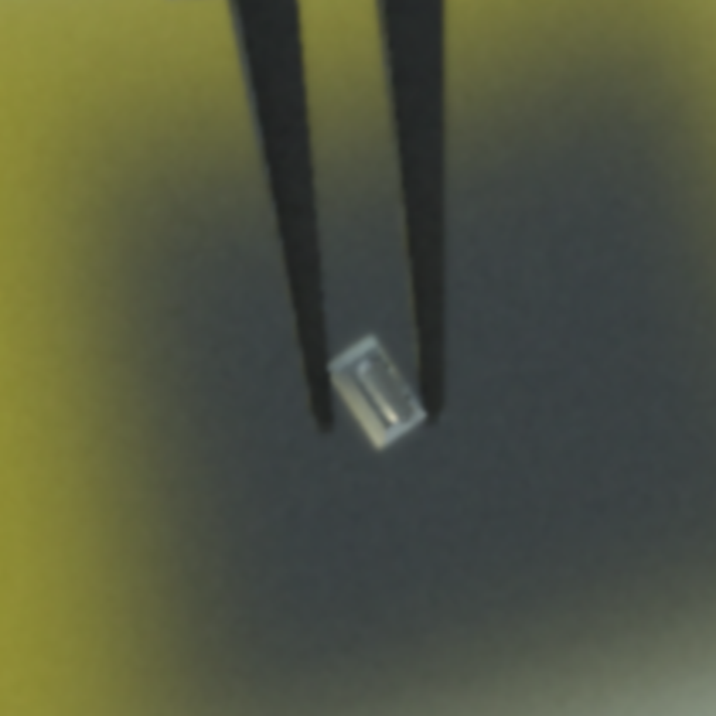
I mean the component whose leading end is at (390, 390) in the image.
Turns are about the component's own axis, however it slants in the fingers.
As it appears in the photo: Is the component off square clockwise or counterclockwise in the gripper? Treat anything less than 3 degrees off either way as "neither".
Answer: Counterclockwise
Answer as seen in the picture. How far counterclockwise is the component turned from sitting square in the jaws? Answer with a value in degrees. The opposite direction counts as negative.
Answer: 31
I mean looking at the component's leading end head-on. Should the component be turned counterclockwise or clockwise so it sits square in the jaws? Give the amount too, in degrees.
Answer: 31 degrees clockwise
